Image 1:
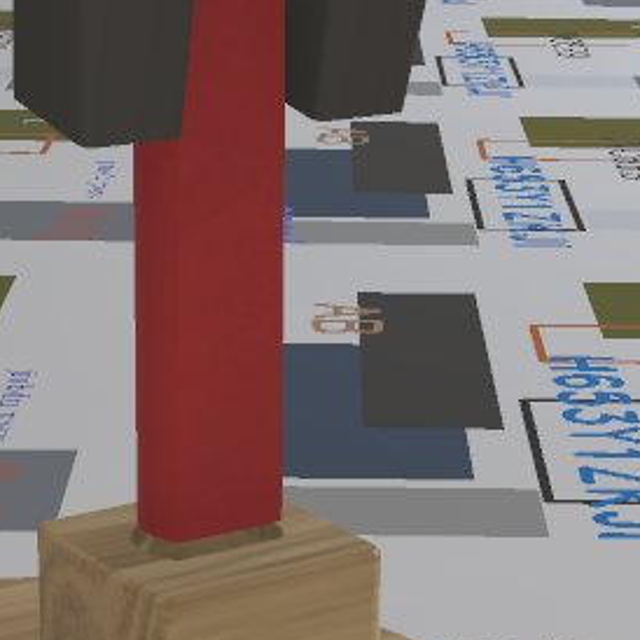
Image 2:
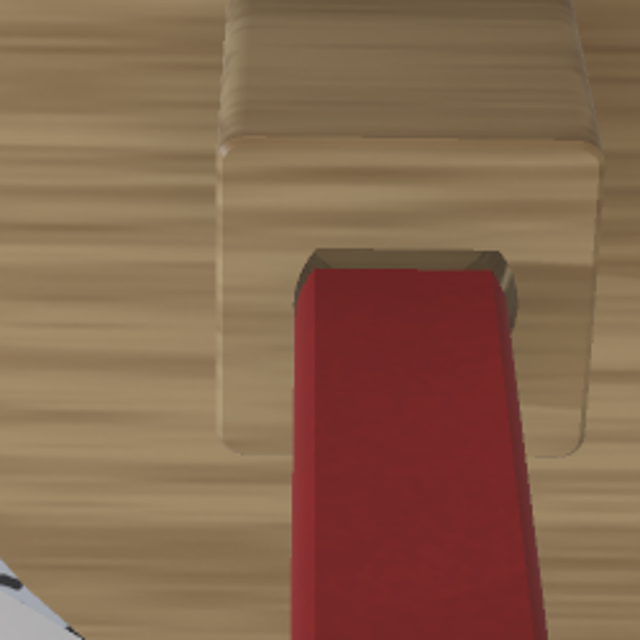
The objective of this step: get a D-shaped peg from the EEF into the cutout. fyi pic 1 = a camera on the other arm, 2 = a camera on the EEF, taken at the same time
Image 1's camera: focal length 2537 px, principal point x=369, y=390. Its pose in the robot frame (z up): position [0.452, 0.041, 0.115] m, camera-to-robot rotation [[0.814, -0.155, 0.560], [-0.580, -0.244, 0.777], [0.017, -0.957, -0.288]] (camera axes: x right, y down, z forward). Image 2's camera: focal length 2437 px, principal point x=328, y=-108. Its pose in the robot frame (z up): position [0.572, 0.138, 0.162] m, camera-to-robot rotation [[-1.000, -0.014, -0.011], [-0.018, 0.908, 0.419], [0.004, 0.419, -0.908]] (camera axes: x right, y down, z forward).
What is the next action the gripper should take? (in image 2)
It's lined up and straight, so slide it straight in.
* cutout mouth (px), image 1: x=207, y=535
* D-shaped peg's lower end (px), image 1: x=209, y=519
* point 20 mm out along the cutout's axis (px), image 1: x=207, y=320
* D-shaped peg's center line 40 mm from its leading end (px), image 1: x=208, y=78
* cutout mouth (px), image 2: x=405, y=306
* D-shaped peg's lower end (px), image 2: x=401, y=320
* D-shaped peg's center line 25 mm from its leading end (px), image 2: x=416, y=600
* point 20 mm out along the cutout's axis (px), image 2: x=417, y=518
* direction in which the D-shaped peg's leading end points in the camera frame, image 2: [0.00, -0.42, 0.91]
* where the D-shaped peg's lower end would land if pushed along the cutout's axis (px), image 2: x=400, y=307
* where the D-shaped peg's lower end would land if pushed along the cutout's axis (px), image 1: x=209, y=534
